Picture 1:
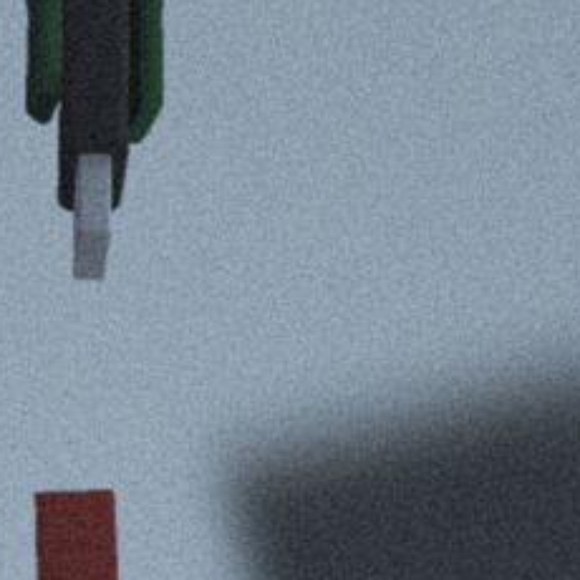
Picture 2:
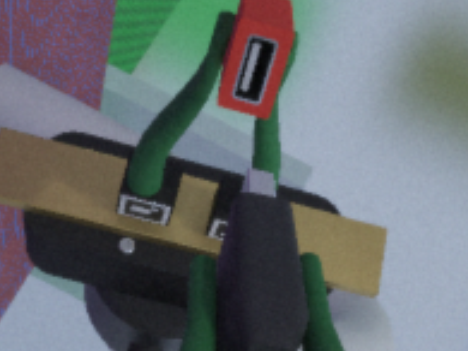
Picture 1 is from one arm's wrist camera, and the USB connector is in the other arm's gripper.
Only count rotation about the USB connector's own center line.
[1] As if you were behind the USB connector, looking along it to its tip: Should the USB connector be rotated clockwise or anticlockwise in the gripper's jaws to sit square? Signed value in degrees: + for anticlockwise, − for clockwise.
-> 14
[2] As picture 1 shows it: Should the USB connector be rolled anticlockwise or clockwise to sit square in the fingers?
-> clockwise
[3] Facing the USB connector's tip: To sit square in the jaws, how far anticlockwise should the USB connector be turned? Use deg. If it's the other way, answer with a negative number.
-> -14
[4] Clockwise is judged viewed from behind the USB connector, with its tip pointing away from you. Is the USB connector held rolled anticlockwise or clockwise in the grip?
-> clockwise
